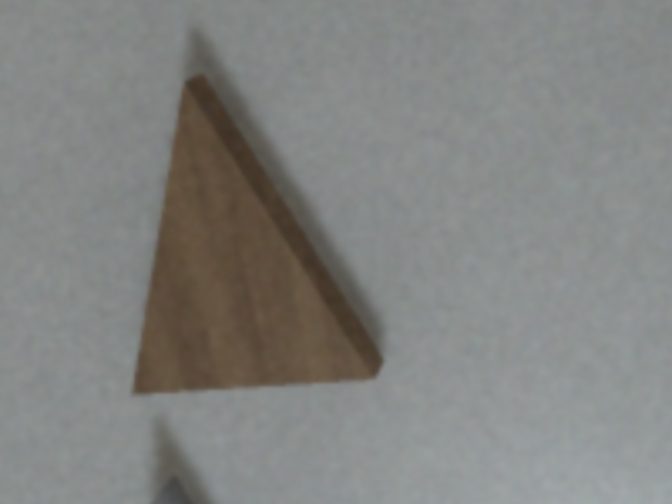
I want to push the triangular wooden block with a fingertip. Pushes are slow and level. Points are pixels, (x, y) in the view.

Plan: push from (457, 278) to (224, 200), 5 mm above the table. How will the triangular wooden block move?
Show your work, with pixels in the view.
In the view, it goes mostly left.
The center of mass is at (239, 284).
The push's line passes above the center of mass.
Pushing left, above the center of mass, turns it counterclockwise.
Answer: It slides, and turns counterclockwise by about 30° (seen from above).
